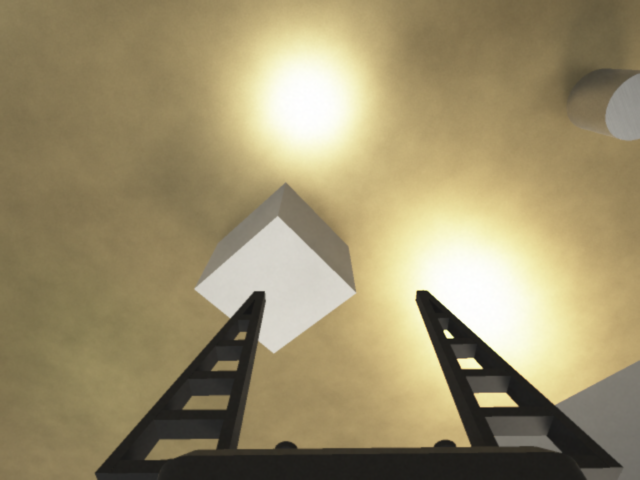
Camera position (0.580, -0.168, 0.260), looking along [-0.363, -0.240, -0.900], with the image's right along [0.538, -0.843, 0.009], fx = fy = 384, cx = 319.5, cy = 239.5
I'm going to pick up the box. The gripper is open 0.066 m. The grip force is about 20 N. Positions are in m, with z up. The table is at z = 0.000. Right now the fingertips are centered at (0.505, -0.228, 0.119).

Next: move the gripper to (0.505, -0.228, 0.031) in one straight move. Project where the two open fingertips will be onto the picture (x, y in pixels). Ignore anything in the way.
(281, 218) and (383, 218)

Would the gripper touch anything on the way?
Yes

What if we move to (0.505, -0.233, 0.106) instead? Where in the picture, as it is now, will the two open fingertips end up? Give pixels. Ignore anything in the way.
(277, 285) and (417, 284)

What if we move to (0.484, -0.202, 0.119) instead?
(191, 304) and (340, 303)
